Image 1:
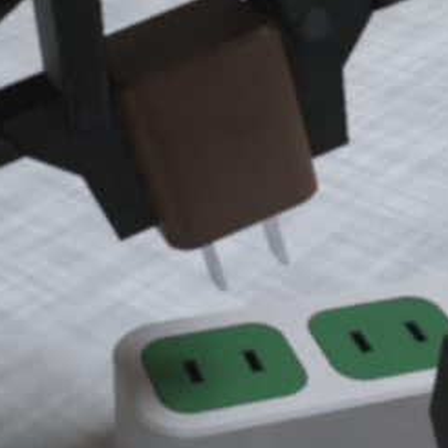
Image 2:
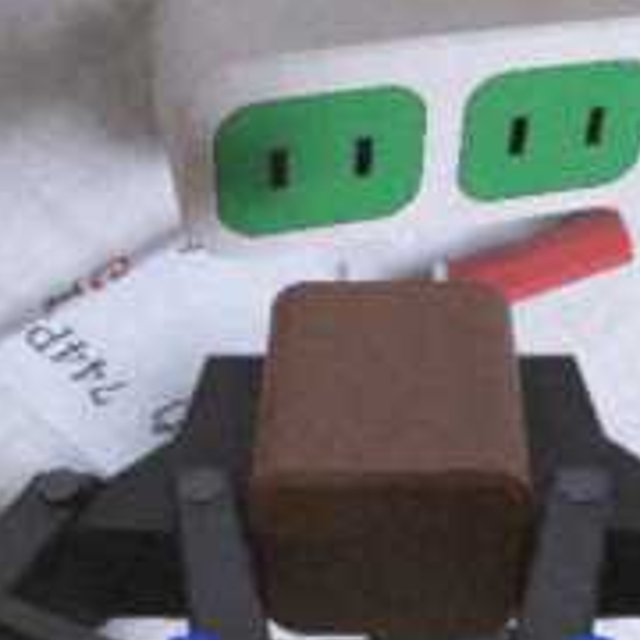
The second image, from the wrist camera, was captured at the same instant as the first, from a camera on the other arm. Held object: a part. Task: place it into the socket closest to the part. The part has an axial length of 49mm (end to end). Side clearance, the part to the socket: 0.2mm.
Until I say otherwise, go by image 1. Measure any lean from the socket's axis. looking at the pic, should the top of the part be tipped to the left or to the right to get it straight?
right
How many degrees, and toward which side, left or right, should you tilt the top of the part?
17 degrees, right
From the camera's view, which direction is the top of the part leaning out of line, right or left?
Left
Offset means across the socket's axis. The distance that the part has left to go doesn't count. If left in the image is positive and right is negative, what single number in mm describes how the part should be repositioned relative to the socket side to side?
+4.3 mm
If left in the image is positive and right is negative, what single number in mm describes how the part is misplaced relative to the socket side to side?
-4.3 mm
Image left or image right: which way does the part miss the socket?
Image right
